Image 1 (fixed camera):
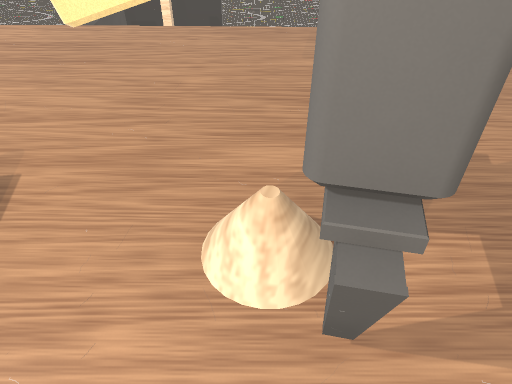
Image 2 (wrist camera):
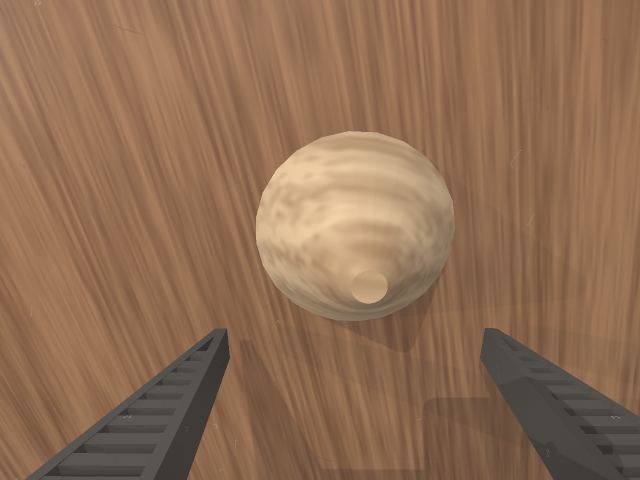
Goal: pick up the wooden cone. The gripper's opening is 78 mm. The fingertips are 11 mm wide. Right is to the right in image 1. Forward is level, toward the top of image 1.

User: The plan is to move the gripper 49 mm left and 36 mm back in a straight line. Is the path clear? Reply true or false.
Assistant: false
